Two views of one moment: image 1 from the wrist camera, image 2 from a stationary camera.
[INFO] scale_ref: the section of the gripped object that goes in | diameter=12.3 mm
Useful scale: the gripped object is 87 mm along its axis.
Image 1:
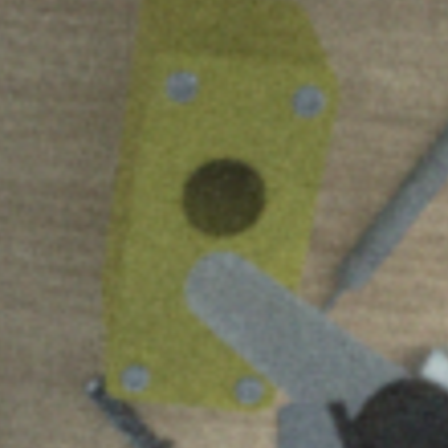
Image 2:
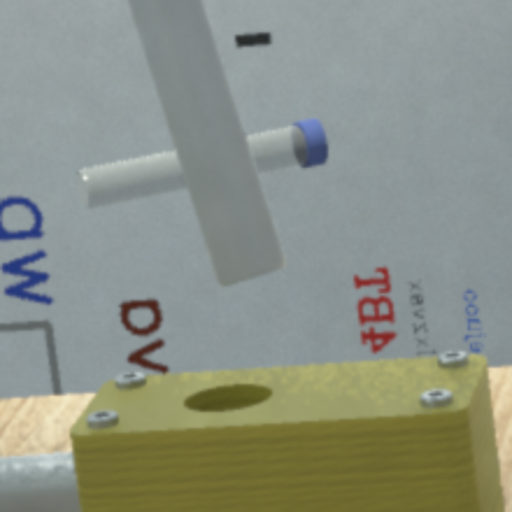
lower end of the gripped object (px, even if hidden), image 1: [218, 286]
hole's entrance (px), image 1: [223, 198]
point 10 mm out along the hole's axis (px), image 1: [228, 220]
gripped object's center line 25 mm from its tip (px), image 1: [265, 323]
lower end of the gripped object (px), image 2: [253, 277]
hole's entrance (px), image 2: [228, 397]
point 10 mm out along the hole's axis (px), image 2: [220, 341]
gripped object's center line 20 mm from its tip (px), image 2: [217, 164]
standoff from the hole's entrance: 21.3 mm
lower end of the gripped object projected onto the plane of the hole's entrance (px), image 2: [269, 397]
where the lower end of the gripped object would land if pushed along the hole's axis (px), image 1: [209, 236]
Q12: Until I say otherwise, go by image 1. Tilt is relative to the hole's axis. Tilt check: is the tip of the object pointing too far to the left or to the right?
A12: left
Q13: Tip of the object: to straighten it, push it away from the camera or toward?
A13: Toward
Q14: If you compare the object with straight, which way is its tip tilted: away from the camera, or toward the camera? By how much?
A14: Away from the camera, 8.8 degrees
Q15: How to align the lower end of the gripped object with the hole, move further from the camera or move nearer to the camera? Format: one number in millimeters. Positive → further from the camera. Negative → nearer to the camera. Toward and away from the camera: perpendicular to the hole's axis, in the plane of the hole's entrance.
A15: -6.5
